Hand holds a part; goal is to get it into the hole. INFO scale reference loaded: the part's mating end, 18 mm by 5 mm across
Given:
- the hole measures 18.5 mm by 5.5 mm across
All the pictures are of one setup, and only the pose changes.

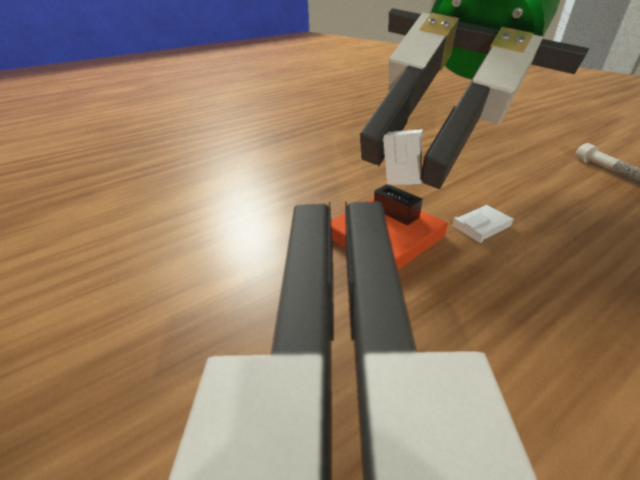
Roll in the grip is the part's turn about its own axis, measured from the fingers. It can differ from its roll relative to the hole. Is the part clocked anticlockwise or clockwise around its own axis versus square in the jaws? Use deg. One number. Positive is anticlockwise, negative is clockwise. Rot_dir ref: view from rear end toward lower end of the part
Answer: +8

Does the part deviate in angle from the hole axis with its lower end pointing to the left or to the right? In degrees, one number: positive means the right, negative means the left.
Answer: +9

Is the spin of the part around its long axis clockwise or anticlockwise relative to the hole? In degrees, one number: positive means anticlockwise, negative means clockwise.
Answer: +25

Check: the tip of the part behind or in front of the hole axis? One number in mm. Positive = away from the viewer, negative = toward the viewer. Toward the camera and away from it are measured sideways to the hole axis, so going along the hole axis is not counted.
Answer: +2.0

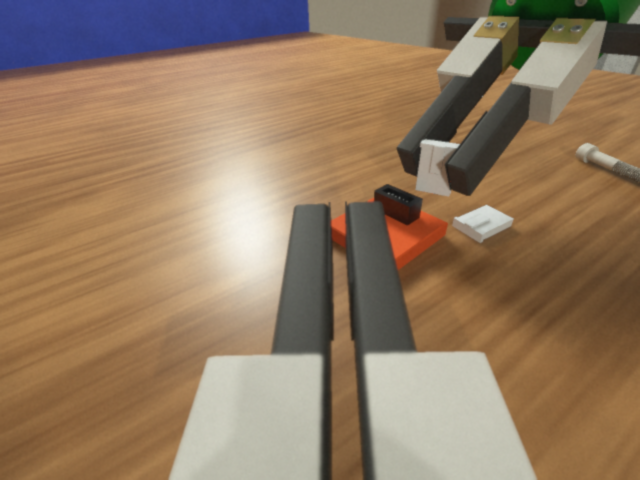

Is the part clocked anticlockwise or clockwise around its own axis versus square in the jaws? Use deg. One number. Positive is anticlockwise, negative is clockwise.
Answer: +20

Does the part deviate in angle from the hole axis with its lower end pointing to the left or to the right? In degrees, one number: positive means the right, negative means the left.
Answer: 0

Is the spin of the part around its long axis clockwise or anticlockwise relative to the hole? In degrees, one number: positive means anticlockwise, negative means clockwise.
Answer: +20

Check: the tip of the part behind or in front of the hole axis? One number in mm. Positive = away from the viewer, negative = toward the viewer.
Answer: +5.9

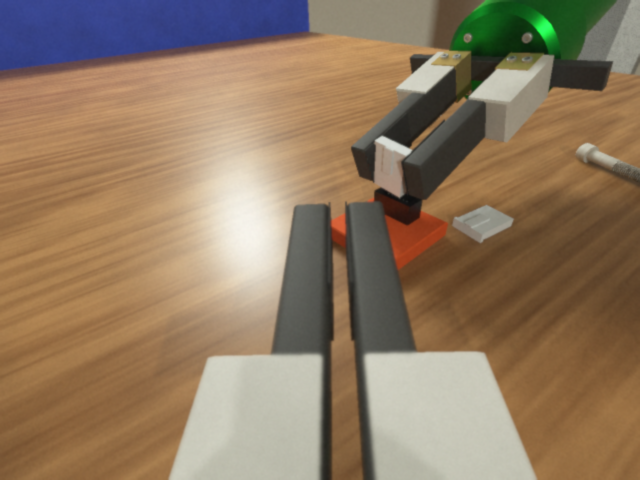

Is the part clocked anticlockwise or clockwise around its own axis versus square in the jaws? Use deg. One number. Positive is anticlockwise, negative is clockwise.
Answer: -1

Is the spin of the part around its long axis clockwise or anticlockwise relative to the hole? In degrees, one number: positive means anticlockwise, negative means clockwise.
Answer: 0

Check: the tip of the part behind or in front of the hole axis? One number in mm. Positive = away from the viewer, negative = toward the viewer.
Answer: +0.6

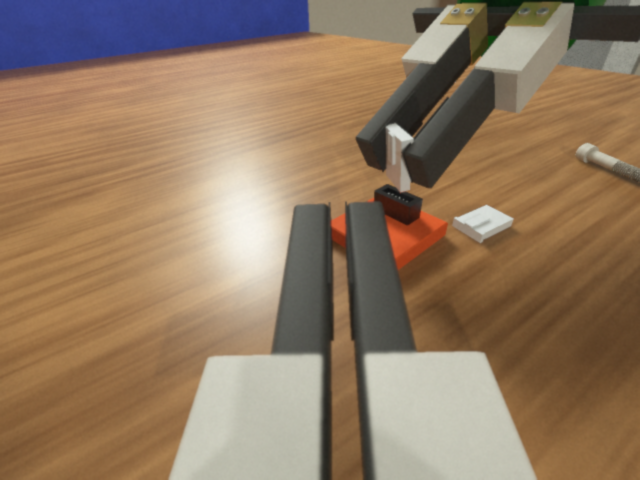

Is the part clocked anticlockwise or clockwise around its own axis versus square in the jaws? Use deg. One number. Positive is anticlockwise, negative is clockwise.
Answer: -28

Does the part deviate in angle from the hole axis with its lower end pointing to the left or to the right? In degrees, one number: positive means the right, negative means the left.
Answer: +4

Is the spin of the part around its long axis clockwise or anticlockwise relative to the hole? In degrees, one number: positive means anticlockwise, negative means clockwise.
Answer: -28

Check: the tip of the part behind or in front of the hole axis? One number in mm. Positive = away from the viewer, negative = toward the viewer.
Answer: -8.6

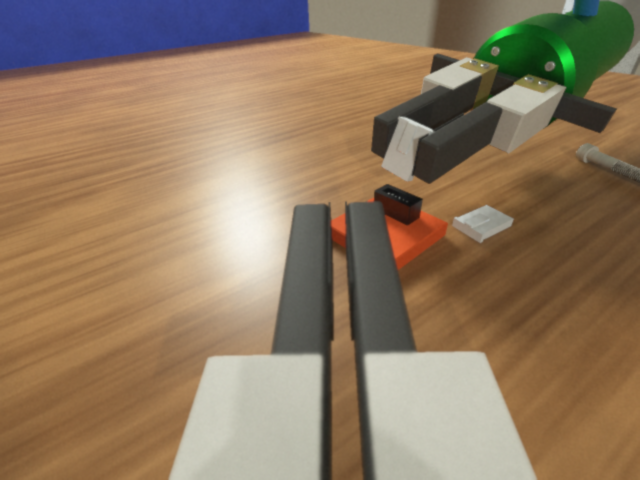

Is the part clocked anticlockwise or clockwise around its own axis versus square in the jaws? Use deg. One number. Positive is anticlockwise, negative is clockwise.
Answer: 0

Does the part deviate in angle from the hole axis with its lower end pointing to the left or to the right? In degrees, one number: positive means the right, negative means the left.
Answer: -16

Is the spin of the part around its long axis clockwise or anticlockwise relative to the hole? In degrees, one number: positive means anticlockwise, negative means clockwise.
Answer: 0

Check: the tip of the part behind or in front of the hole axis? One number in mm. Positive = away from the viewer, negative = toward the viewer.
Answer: +2.2

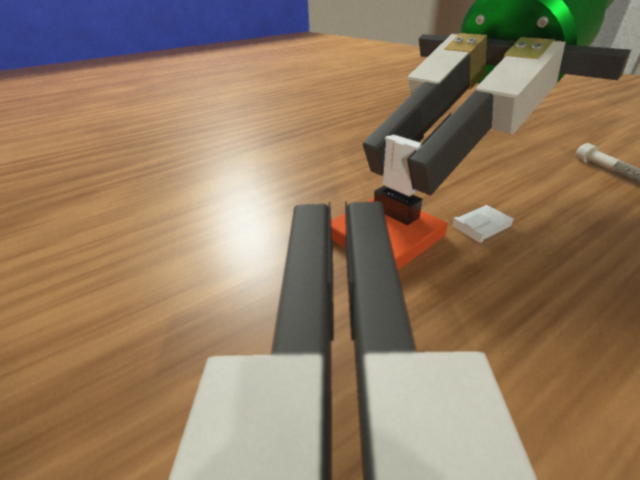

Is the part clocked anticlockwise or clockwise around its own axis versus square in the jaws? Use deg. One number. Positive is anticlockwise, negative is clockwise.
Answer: 0

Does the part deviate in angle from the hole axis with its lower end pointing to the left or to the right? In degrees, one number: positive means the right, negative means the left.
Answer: 0

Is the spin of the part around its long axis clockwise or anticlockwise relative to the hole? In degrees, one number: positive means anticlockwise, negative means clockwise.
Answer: 0

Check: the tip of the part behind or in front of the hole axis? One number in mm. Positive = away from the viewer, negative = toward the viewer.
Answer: 0.0

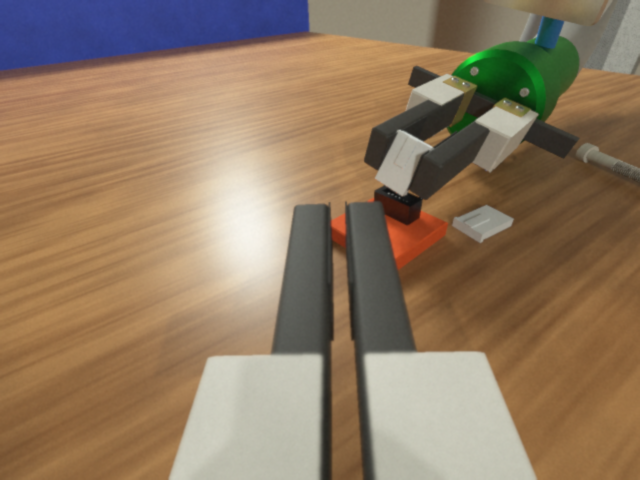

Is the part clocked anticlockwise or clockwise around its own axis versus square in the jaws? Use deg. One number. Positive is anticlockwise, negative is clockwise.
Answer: 0

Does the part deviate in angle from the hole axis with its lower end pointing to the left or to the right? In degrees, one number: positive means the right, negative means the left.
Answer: -23

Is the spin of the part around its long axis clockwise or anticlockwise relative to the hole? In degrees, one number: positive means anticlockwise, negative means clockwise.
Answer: +9

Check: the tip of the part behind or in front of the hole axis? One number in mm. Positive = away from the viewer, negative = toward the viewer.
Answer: -5.4

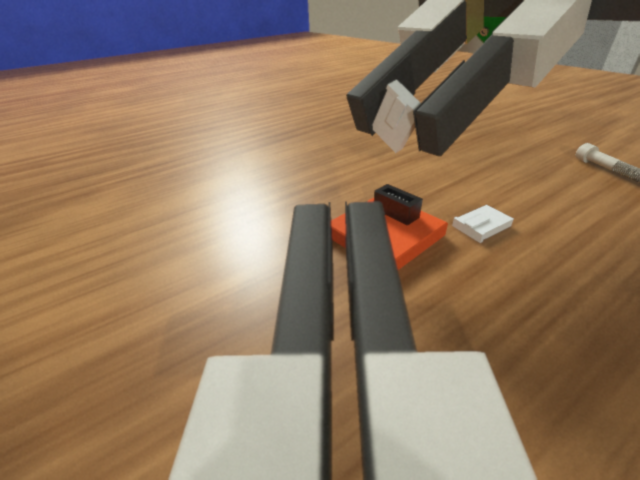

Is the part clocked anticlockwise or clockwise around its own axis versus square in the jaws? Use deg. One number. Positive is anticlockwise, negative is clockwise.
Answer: -3

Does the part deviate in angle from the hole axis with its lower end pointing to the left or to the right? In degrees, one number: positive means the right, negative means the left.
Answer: -17

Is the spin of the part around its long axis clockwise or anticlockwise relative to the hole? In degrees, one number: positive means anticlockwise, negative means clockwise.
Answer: 0
